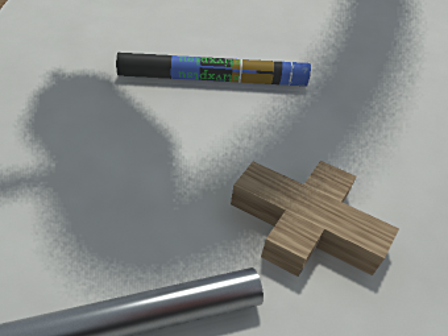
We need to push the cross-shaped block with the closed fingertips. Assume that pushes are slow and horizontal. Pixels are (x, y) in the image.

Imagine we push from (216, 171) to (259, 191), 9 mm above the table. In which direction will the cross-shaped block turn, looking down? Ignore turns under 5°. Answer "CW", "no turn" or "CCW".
no turn

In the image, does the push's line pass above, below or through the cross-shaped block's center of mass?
Through it

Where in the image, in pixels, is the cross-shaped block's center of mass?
(309, 215)

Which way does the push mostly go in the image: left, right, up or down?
right
